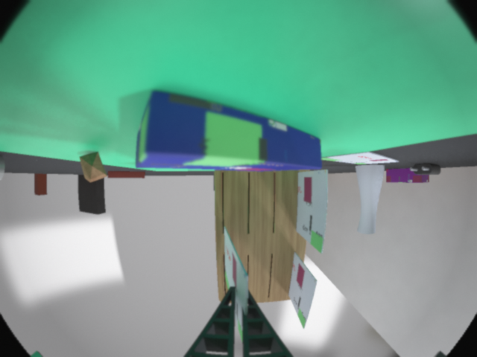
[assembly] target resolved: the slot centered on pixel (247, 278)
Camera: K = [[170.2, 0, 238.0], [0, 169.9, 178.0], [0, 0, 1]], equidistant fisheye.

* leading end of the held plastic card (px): (225, 254)
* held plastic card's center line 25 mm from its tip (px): (228, 266)
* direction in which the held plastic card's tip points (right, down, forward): [-0.18, 0.04, 0.98]
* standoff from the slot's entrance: 1 mm
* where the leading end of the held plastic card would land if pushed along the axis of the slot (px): (225, 253)
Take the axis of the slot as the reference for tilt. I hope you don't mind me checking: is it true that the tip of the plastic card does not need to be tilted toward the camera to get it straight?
No
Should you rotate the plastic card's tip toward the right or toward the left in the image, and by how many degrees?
Toward the right, 10°
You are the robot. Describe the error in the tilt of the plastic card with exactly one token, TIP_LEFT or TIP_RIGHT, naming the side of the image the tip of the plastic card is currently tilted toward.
TIP_LEFT
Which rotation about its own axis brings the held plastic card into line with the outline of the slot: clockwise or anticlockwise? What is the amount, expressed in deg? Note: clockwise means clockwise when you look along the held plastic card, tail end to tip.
0°
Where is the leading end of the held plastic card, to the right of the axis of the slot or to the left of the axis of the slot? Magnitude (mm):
21 mm left
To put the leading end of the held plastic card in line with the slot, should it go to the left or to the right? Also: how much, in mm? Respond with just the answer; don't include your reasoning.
21 mm right
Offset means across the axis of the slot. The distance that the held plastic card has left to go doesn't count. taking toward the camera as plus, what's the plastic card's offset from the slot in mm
+28 mm
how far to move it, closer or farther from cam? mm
farther, 28 mm
